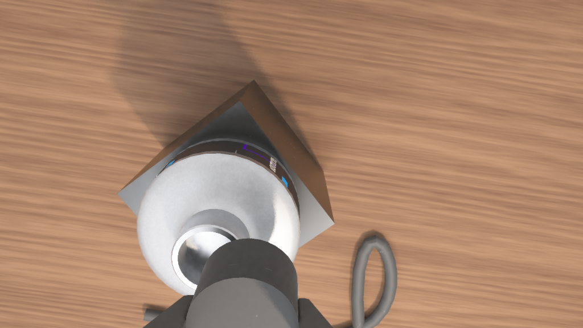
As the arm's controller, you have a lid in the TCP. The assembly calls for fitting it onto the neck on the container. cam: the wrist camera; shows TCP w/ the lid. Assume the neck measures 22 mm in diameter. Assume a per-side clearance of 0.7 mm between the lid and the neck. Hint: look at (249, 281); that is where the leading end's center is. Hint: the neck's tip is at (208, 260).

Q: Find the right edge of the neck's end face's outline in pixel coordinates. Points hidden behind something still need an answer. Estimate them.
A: (244, 268)
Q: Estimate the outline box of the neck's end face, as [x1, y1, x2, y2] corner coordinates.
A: [172, 226, 245, 292]
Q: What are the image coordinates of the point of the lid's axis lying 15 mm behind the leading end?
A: (244, 312)
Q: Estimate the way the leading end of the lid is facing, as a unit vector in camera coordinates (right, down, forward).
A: [0.00, -0.28, 0.96]
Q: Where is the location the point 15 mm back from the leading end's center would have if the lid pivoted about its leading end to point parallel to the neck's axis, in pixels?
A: (244, 312)
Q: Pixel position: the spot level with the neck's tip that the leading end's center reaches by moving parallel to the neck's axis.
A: (250, 274)
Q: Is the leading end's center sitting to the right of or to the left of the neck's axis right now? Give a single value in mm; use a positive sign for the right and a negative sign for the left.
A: 13
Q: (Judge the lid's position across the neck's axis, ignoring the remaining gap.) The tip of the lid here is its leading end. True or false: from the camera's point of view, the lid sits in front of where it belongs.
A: False
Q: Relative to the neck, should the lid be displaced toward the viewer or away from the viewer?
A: Toward the viewer
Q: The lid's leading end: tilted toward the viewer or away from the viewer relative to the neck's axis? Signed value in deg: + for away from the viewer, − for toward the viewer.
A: 0.0
